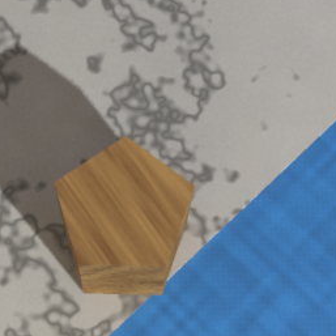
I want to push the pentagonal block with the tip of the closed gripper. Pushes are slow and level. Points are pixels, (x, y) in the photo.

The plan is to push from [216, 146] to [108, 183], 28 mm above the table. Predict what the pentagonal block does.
It slides, and turns counterclockwise by about 25° (seen from above).
